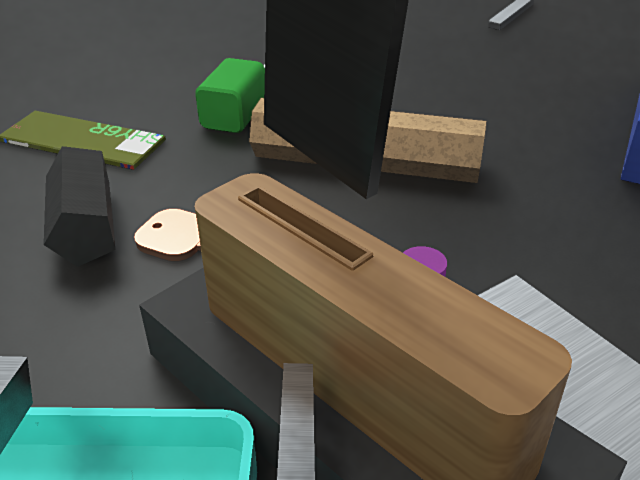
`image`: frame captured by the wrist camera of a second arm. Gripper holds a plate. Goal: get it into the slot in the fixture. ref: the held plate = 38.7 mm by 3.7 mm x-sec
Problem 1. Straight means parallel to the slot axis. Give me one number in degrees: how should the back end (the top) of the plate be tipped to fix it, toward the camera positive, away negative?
-4°

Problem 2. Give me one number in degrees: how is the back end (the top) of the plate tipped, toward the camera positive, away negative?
+4°

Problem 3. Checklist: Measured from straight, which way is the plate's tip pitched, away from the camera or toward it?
The tip is pitched 4° away from the camera.

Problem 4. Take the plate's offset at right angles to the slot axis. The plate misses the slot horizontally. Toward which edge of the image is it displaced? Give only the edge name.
right

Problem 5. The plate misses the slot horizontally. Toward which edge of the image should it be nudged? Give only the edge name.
left

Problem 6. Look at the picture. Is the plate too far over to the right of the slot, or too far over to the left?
right

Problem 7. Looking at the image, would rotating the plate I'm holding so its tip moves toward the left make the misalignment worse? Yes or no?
Yes

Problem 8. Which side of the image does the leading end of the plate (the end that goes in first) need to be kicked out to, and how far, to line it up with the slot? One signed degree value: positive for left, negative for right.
-5°

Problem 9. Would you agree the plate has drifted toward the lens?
No

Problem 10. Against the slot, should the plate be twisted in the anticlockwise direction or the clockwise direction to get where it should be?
anticlockwise

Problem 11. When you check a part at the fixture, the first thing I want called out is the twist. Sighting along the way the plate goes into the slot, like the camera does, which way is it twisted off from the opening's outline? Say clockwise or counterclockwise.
clockwise

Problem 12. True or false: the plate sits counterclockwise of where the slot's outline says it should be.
False.
